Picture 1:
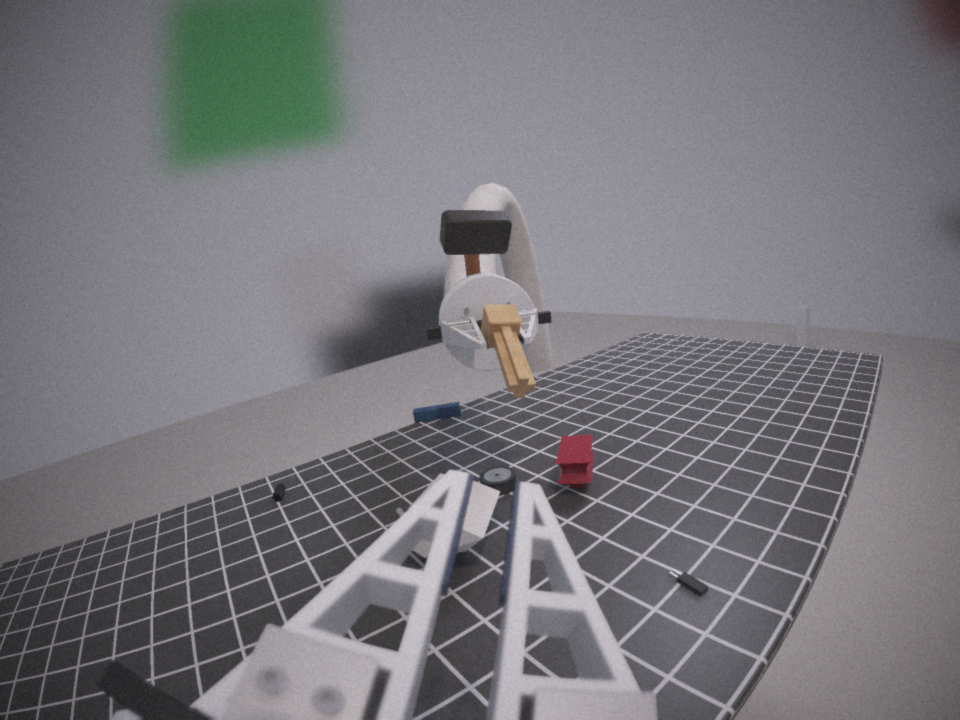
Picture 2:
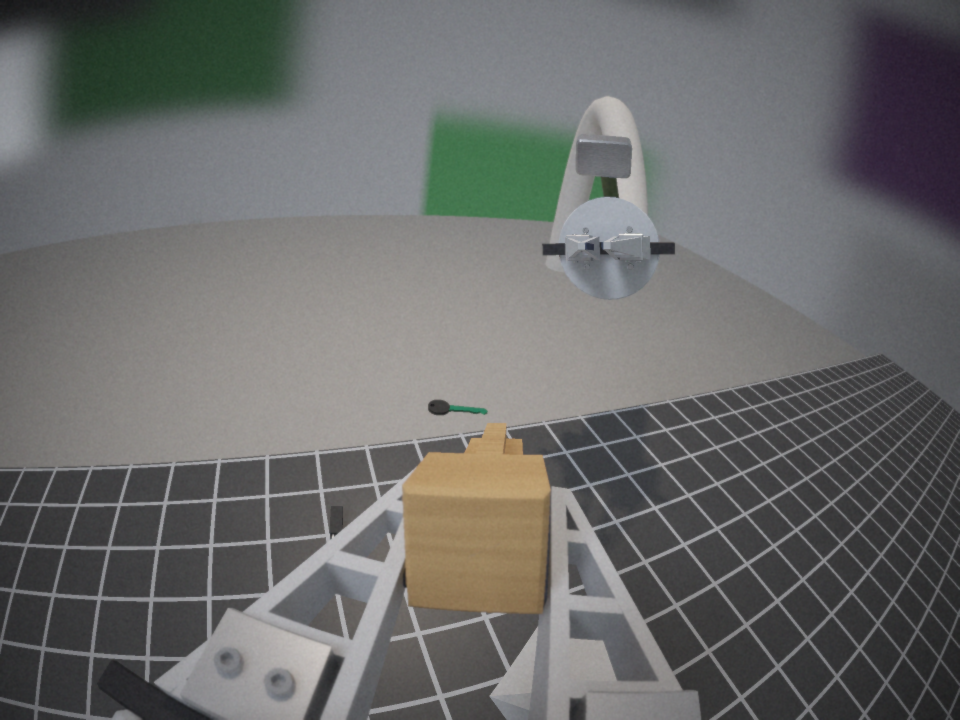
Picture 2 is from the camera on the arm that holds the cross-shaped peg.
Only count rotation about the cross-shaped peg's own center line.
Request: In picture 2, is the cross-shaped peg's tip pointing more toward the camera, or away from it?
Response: away

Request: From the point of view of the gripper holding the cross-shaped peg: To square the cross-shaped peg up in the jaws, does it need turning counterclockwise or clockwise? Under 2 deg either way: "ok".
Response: clockwise

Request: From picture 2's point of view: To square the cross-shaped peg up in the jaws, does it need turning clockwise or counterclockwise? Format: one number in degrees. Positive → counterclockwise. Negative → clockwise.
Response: -8
